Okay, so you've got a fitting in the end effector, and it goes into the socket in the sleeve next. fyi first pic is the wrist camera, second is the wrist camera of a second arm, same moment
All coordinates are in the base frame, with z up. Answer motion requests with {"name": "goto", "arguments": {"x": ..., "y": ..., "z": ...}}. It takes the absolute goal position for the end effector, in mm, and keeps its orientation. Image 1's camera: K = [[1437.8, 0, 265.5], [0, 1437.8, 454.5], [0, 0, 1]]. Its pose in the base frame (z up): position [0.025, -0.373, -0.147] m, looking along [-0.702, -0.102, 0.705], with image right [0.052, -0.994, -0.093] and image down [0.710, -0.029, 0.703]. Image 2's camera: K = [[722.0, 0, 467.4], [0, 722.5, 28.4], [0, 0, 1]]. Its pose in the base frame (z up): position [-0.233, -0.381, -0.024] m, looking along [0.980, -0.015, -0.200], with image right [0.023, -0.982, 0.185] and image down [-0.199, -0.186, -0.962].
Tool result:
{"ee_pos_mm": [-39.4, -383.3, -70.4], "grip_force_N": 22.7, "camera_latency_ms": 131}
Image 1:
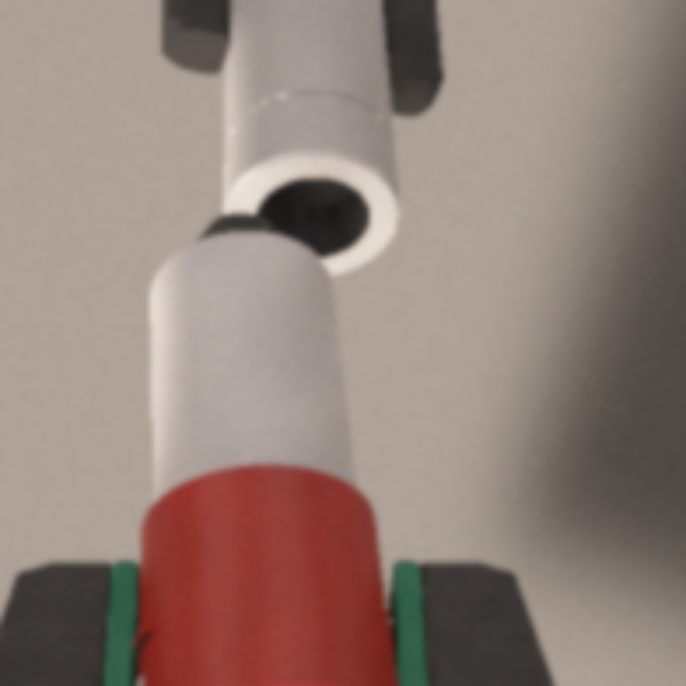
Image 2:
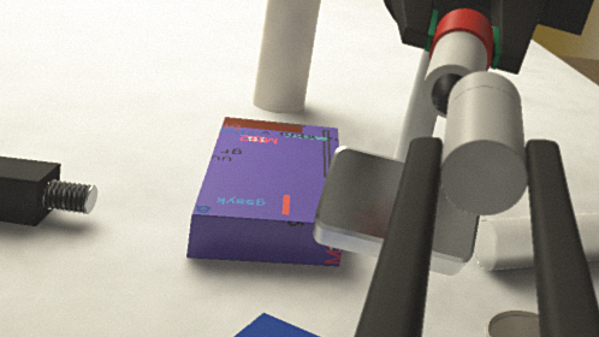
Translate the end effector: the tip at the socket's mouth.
{"name": "goto", "arguments": {"x": -48.4, "y": -390.7, "z": -65.8}}
